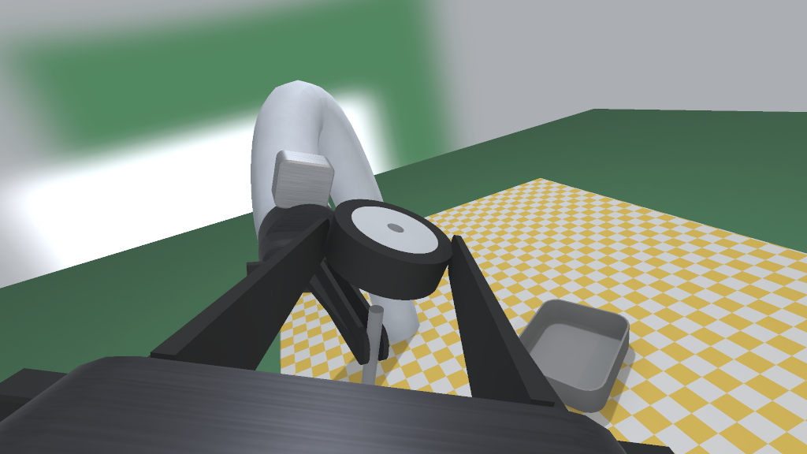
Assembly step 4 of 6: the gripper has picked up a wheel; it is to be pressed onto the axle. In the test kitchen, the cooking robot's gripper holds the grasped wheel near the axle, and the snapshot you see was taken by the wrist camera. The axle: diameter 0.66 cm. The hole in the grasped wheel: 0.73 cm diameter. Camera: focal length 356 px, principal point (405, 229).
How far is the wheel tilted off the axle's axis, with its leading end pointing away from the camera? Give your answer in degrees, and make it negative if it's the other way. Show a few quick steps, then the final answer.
Leading end at (382, 262)
10 mm back along its center line: (390, 243)
If it were straight, that would be at (385, 241)
The difference has a component of 0.7 px toward the camera
At about 0.9 px/mm, that's 0.7 / 0.9 = 0.8 mm
Its back end leans asin(0.8 / 10) = 5° that way, so its leading end points away from the camera
Final answer: +5
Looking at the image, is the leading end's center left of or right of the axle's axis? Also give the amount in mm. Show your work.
Leading end at (382, 262), axle at (376, 309)
Gap along the axis ≈ 20.9 mm
Pushed straight on, it lands at (377, 303)
Its miss has a component of 0.6 px right
Scale that way ≈ 2.23 px/mm
Offset = 0.6 / 2.23 = 0.3 mm
Final answer: Right, 0.3 mm
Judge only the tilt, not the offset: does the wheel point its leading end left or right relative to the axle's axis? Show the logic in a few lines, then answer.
Leading end at (382, 262)
10 mm back along its center line: (390, 243)
If it were straight, that would be at (385, 241)
The difference has a component of 5.1 px right
At about 2.36 px/mm, that's 5.1 / 2.36 = 2.2 mm
Its back end leans asin(2.2 / 10) = 13° that way, so its leading end points left
Final answer: Left
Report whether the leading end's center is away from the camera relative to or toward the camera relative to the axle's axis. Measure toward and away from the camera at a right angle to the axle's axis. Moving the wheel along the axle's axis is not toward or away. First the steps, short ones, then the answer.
Leading end at (382, 262), axle at (376, 309)
Gap along the axis ≈ 20.9 mm
Pushed straight on, it lands at (377, 303)
Its miss has a component of 5.4 px away from the camera
Scale that way ≈ 1.23 px/mm
Offset = 5.4 / 1.23 = 4.4 mm
Final answer: Away
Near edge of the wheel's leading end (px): (377, 297)
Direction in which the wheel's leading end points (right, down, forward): [-0.34, 0.86, 0.39]
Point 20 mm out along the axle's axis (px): (381, 268)
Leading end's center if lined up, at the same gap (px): (381, 266)
